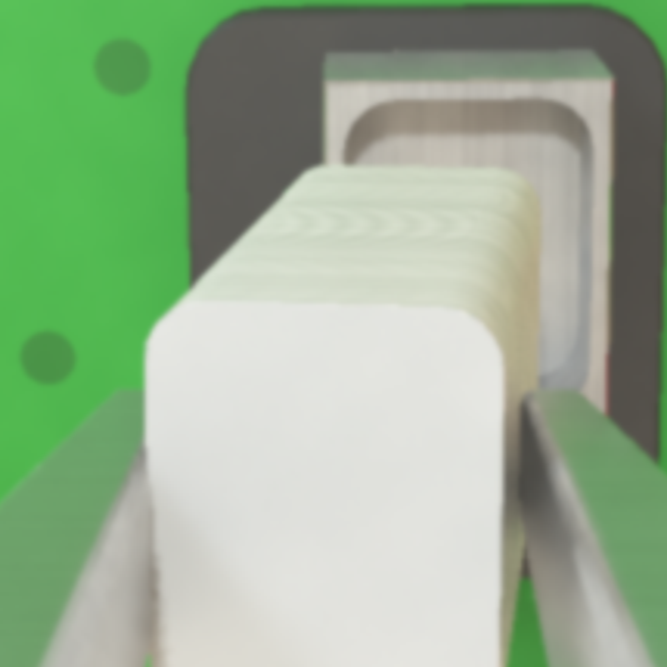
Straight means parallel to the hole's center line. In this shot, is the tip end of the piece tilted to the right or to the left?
It's tilted to the right.

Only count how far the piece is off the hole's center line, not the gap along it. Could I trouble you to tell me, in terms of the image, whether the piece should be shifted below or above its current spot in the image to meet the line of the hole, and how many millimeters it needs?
Below, 1.3 mm

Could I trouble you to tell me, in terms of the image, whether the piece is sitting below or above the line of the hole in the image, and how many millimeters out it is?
Above, 1.3 mm

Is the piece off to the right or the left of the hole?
It's off to the left.

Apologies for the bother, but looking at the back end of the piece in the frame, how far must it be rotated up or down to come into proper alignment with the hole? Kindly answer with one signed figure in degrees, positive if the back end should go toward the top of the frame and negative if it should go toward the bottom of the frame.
-3°

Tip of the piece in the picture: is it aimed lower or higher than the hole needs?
lower

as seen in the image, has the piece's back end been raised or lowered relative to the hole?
it's been raised.
